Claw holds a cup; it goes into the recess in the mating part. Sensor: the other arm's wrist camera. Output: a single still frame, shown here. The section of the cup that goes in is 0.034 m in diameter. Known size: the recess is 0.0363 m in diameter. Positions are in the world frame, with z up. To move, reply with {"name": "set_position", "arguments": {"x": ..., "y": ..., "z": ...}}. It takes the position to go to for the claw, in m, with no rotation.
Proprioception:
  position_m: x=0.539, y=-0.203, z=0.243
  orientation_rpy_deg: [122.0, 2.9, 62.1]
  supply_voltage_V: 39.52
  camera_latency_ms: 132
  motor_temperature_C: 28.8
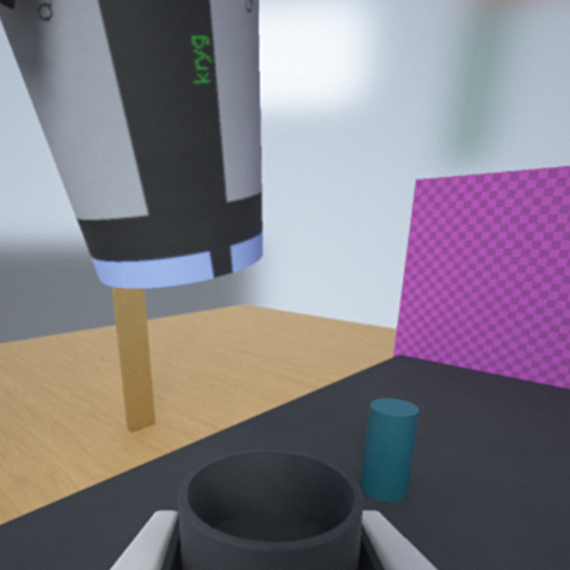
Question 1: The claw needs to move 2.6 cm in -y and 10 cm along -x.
{"name": "set_position", "arguments": {"x": 0.439, "y": -0.229, "z": 0.243}}
